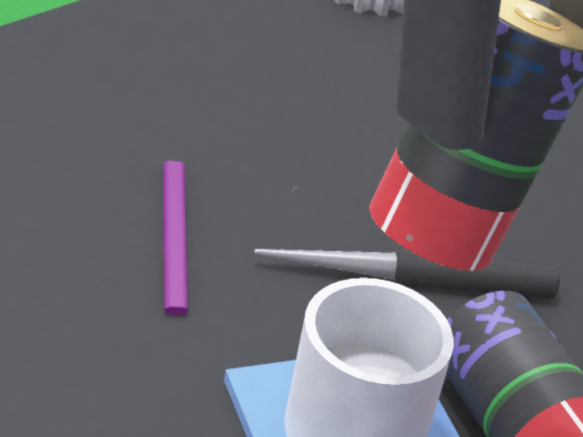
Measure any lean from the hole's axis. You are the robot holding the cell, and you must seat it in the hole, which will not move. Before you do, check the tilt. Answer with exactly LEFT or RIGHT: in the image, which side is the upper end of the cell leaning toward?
RIGHT
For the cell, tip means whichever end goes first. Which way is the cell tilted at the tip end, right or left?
Left
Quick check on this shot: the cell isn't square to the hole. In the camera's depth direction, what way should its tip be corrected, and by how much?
Away from the camera, 15.1°
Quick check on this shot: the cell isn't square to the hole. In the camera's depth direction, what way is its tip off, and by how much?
Toward the camera, 15.1°
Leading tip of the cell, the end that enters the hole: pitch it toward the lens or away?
Away
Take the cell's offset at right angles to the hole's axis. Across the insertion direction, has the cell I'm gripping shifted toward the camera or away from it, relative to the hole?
It has shifted toward the camera.
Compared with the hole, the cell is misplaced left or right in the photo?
Right
